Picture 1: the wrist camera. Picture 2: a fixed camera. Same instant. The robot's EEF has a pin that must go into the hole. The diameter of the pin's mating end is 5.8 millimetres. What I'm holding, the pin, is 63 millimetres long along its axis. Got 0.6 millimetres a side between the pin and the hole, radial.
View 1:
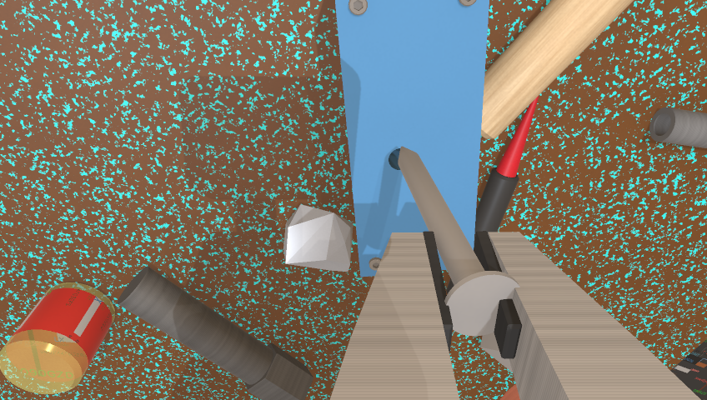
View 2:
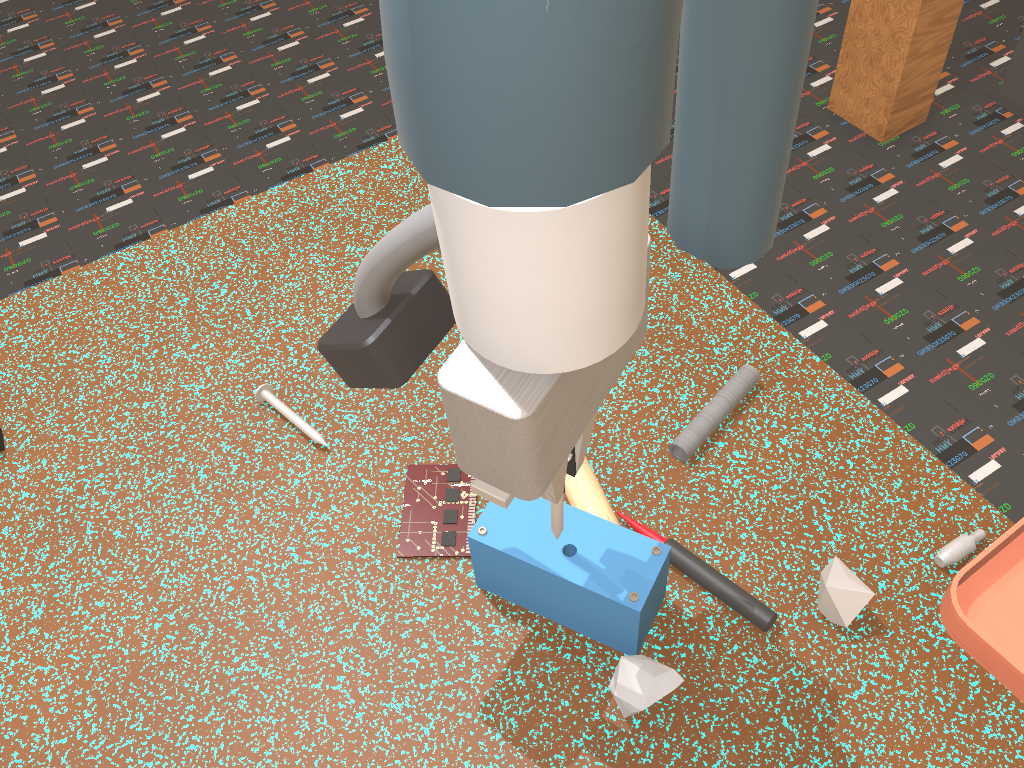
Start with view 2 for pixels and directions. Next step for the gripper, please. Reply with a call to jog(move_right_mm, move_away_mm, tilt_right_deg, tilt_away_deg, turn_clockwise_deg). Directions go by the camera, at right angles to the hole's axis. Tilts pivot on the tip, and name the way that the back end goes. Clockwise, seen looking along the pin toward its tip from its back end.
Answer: jog(5.8, -2.9, -2, -5, 0)
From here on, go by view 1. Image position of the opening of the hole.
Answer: x=400, y=159
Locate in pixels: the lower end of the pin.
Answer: x=402, y=147
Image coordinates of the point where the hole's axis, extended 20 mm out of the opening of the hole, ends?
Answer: x=409, y=193
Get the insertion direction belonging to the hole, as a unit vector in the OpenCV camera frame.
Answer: [-0.04, -0.51, 0.86]
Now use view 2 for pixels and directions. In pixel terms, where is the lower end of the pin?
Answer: x=557, y=538
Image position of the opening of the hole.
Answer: x=569, y=550
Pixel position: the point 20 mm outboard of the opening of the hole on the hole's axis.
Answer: x=569, y=528
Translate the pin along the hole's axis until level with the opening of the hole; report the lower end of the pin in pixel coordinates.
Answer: x=557, y=545
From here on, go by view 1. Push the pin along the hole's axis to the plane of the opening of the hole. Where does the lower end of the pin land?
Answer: x=399, y=138
